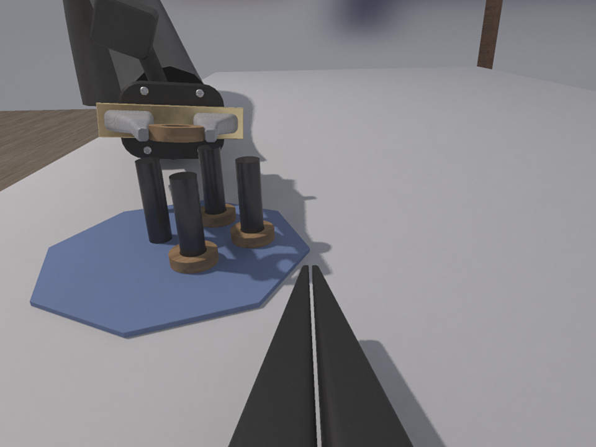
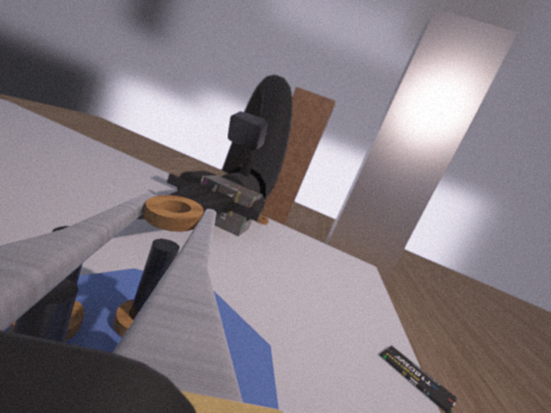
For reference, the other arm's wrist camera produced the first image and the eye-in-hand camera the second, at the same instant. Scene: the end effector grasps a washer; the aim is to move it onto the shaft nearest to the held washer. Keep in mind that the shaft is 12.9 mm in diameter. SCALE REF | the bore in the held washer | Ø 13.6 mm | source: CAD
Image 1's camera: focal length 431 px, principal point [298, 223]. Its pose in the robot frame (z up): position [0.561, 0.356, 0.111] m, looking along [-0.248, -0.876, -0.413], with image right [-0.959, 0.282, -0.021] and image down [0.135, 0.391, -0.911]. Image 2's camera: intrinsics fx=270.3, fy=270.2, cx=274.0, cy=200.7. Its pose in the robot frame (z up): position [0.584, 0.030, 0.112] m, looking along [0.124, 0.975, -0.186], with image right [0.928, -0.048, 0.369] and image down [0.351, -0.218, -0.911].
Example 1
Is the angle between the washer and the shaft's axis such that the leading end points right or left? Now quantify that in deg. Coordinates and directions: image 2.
7 degrees right
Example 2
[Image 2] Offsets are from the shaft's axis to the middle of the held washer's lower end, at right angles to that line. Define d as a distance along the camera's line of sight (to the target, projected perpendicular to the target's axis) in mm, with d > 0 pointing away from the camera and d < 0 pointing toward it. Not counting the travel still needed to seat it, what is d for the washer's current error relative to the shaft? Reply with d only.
-5
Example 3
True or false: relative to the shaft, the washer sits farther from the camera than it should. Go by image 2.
False
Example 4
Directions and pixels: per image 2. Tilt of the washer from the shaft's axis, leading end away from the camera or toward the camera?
Away
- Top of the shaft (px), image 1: [182, 175]
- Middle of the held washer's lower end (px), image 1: [177, 139]
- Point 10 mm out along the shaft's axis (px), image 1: [180, 154]
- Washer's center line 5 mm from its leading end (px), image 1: [176, 128]
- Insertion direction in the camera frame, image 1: [0.02, 0.91, 0.41]
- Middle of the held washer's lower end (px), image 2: [173, 218]
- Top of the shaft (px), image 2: [166, 244]
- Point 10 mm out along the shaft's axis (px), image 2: [172, 226]
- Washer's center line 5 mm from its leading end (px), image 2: [175, 208]
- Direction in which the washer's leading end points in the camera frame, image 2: [-0.28, 0.91, 0.31]
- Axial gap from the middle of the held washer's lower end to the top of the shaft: 16 mm
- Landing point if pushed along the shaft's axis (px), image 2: [163, 249]
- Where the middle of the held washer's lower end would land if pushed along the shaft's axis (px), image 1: [181, 172]
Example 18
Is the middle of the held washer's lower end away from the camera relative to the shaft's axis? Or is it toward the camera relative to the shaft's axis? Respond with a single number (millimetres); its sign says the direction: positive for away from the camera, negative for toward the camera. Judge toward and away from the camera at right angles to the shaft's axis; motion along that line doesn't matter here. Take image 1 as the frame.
5
